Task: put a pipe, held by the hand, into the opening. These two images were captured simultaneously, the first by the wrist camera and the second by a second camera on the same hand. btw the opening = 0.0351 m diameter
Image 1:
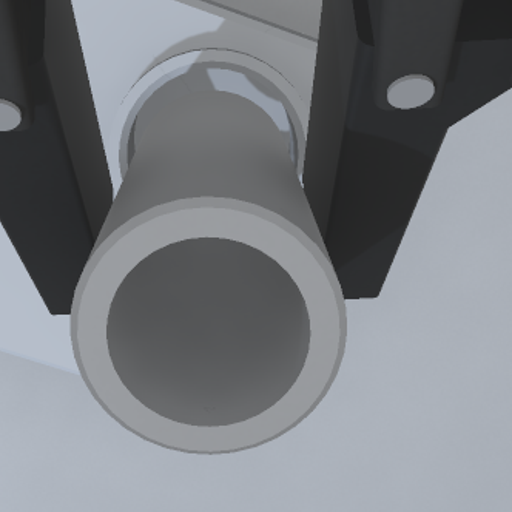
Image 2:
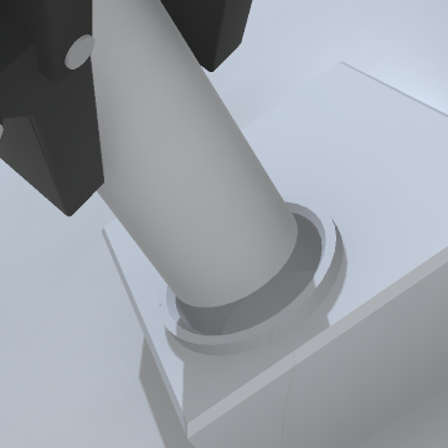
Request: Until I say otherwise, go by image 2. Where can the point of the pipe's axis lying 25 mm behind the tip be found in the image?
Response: [173, 167]
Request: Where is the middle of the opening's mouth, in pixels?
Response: [242, 264]
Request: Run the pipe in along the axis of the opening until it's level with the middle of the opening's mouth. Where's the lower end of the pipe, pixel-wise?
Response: [238, 262]
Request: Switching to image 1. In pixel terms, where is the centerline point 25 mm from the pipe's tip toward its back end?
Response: [211, 197]
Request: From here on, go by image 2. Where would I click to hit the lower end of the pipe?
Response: [231, 252]
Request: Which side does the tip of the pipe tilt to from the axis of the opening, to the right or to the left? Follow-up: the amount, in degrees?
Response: Left, 1°
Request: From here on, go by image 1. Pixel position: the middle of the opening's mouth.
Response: [212, 158]
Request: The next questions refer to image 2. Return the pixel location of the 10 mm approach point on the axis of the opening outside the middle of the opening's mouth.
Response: [219, 232]
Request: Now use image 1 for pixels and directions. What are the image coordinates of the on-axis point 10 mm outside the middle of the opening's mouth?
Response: [213, 168]
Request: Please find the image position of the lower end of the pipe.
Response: [212, 168]
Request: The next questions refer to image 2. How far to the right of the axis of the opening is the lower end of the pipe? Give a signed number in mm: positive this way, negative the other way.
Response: 0
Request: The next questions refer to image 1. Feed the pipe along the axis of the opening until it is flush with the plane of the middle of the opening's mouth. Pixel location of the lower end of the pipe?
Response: [212, 165]
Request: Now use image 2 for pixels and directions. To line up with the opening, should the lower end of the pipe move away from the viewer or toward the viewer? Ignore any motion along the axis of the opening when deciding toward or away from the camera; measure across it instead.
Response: Toward
